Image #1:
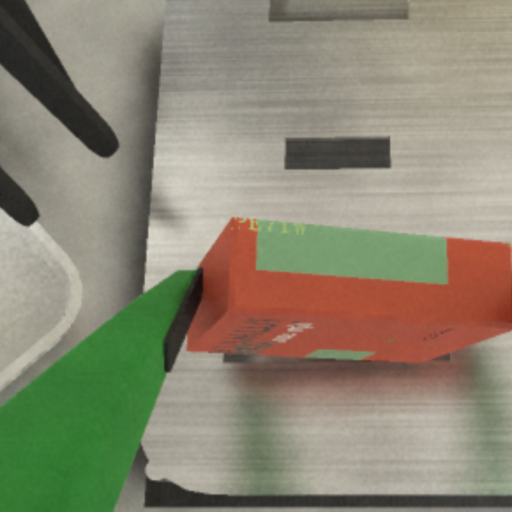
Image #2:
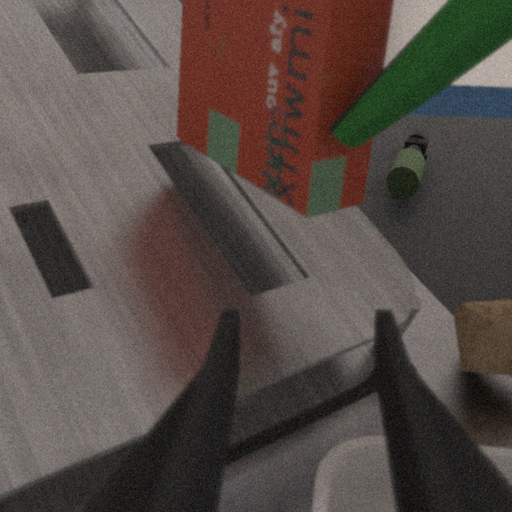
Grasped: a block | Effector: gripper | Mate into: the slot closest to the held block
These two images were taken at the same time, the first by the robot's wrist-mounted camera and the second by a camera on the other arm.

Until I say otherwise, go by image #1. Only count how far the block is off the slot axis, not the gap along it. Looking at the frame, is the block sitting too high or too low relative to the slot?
Too low
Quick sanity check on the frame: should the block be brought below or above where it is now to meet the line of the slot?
Above
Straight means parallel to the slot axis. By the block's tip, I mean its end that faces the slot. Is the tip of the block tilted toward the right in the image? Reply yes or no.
no
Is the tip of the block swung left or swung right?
It's swung left.
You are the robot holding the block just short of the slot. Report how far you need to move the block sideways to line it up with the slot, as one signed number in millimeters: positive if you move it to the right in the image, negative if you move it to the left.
+5.3 mm
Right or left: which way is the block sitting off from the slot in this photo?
left
